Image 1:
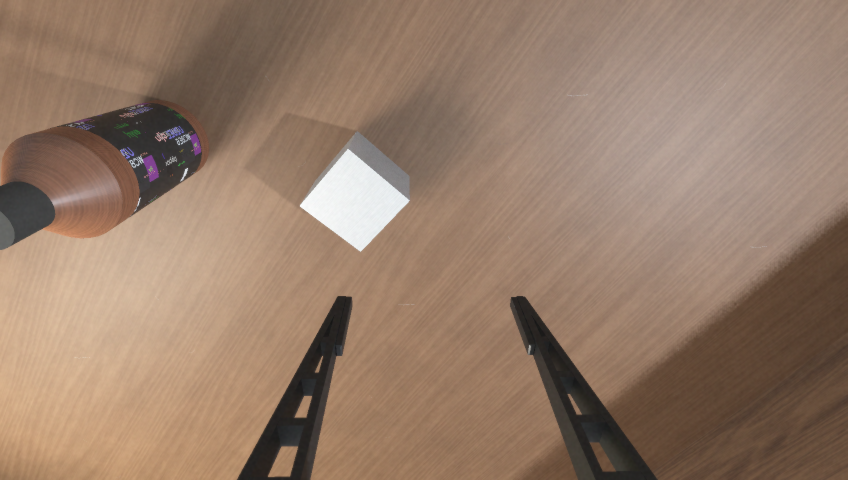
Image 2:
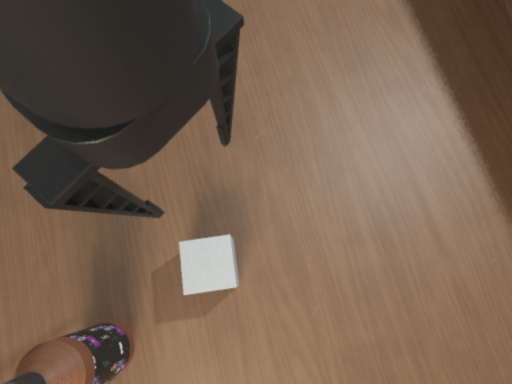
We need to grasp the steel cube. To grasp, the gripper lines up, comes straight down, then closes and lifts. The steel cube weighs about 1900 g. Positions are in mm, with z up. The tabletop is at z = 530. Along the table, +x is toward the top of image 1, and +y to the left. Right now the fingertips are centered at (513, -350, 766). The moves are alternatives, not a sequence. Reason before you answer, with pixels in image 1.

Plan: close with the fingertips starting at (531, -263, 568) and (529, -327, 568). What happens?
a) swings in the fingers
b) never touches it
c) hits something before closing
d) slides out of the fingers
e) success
Open fingertips: (312, 142) and (392, 143)
Their height above the table: 38 mm
Way in: clear.
The fingers overlap it by 24 mm from their tips.
They meet a corner or a slope.
That's too steep for friction to hold.
Answer: d

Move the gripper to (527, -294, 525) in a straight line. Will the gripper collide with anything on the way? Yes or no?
Path of the gripper's tip: (431, 300) to (356, 133)
Height above the table: 236 mm to -5 mm
After 243 mm, a finger hits the table at (393, 138).
Answer: Yes

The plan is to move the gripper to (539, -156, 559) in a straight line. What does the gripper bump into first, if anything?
Path of the gripper's tip: (431, 300) to (179, 130)
Height above the table: 236 mm to 29 mm
After 211 mm, a finger hits the bottle at (115, 179).
Answer: The bottle

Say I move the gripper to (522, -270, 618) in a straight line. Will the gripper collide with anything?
Path of the gripper's tip: (431, 300) to (308, 171)
Height above the table: 236 mm to 88 mm
Nothing is in the way.
Answer: No
